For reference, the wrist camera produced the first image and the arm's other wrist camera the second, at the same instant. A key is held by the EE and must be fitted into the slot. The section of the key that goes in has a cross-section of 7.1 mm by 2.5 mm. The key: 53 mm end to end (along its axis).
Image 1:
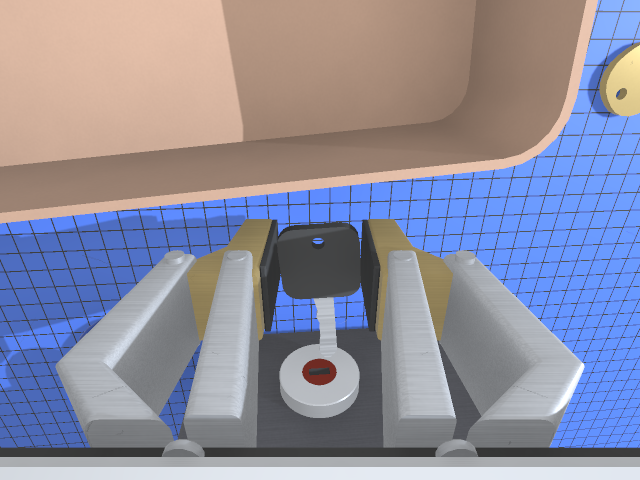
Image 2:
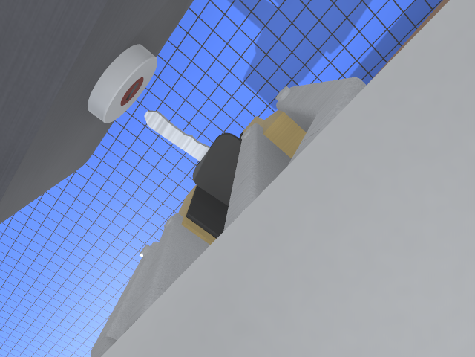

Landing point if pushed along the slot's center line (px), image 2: (127, 98)
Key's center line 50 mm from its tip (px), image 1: (317, 233)
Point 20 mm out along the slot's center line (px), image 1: (319, 330)
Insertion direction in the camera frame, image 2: [-0.76, -0.61, -0.24]
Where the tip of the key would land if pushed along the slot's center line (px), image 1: (327, 371)

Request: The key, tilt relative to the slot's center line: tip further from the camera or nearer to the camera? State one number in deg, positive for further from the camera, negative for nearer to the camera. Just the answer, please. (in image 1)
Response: 0
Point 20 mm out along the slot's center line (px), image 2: (176, 126)
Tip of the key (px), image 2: (146, 113)
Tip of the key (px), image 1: (327, 354)
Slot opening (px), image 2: (132, 91)

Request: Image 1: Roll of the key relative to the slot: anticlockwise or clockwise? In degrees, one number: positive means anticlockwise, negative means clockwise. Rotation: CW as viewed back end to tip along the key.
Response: -5
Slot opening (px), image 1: (319, 371)

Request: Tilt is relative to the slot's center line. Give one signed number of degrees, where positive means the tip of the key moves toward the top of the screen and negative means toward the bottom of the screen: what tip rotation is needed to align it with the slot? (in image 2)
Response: 4

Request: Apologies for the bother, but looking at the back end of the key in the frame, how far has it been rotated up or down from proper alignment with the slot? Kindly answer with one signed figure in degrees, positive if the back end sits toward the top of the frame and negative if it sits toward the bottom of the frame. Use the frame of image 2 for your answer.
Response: +4°
